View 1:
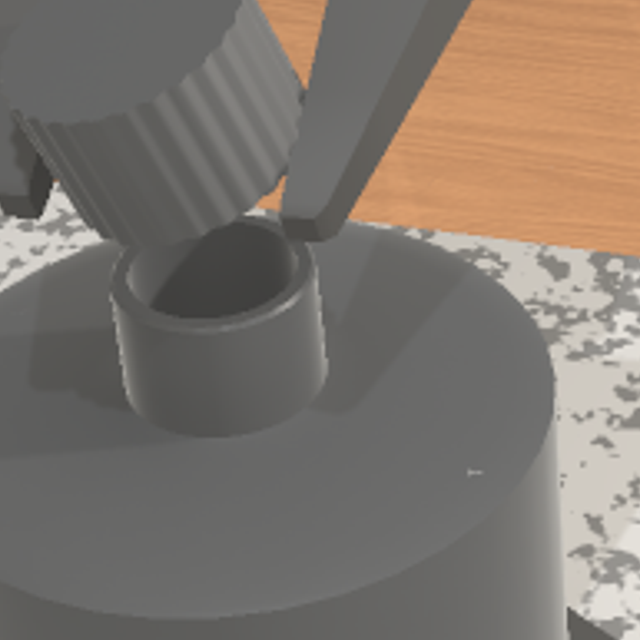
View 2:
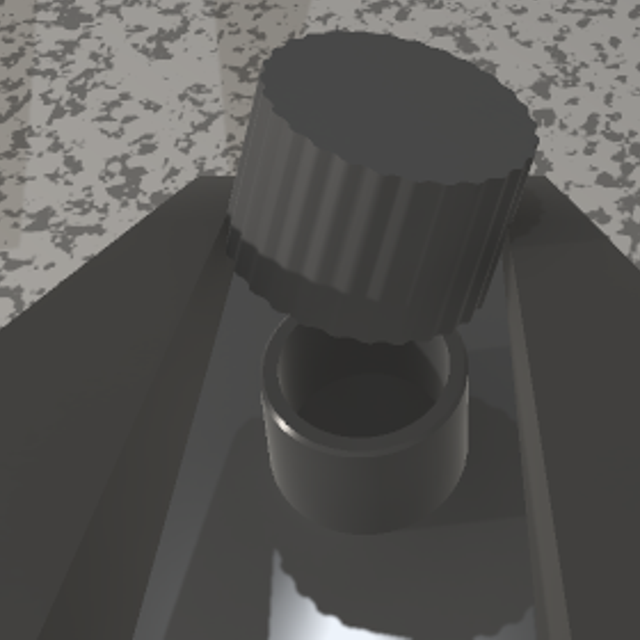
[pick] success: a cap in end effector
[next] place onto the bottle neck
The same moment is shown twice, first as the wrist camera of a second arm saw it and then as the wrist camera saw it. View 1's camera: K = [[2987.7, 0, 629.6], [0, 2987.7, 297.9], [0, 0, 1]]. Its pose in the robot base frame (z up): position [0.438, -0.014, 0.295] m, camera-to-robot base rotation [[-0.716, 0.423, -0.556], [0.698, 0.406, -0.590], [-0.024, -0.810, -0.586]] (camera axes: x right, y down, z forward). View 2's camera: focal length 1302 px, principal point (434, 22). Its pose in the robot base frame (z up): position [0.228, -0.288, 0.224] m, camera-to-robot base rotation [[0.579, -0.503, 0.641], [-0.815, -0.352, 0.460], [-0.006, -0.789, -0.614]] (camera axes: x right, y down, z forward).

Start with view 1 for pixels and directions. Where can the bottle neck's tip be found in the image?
(212, 269)
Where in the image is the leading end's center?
(193, 153)
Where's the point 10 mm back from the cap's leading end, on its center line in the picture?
(151, 83)
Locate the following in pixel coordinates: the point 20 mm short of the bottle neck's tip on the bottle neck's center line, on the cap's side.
(191, 108)
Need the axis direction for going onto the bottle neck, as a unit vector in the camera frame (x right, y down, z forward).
[0.02, 0.81, 0.59]
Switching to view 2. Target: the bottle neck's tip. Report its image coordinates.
(363, 363)
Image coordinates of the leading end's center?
(357, 252)
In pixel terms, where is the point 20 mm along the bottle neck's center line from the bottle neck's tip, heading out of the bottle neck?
(355, 230)
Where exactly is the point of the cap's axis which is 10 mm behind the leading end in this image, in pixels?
(382, 167)
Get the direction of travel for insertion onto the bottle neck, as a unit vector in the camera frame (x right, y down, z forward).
[0.01, 0.79, 0.61]
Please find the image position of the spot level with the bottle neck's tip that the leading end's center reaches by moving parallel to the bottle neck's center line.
(363, 352)
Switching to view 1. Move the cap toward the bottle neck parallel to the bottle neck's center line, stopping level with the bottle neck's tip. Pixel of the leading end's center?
(209, 276)
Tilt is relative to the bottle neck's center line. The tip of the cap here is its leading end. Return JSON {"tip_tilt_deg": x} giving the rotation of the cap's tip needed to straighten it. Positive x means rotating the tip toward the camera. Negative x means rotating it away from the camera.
{"tip_tilt_deg": 6}
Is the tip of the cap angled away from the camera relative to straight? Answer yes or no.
yes
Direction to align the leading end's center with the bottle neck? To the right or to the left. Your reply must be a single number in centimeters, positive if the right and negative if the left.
0.04
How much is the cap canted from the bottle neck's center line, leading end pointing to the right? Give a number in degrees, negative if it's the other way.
19
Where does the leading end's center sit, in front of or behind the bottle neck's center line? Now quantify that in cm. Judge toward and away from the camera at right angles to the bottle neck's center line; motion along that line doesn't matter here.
0.13 cm in front
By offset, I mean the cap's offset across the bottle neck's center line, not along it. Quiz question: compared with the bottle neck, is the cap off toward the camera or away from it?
Toward it
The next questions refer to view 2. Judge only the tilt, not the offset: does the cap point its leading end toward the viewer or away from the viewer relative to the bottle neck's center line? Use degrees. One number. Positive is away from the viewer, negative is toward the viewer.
-11
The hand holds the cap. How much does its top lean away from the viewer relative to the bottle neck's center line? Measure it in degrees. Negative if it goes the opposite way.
11
